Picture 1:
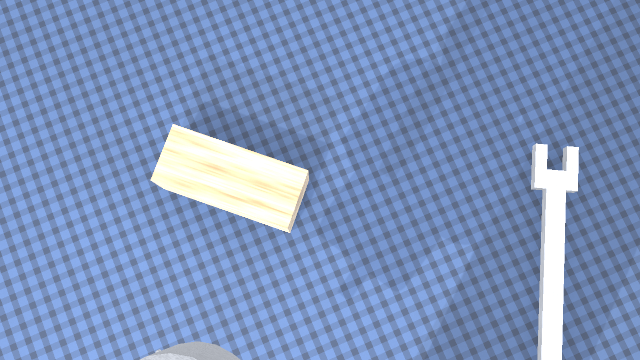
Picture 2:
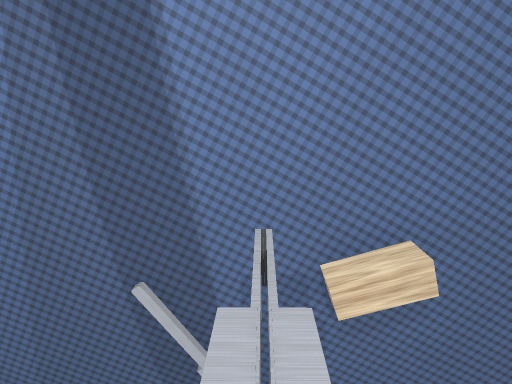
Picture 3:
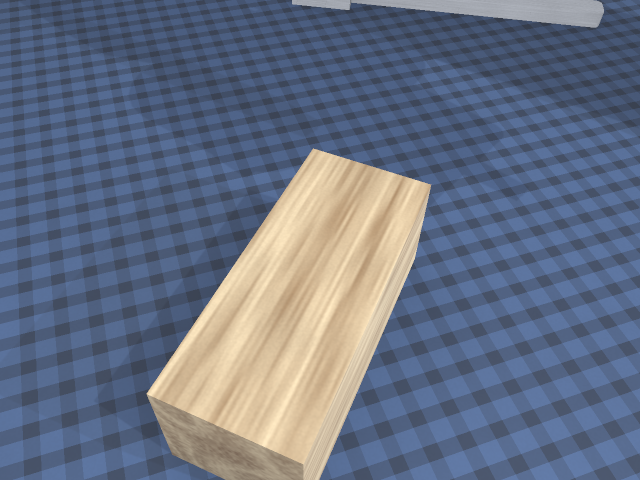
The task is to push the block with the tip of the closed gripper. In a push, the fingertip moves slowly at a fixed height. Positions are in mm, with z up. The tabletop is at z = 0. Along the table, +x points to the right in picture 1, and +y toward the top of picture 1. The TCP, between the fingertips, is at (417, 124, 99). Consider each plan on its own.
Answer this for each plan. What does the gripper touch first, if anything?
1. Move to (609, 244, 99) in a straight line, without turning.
Nothing
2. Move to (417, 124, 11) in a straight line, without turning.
Nothing
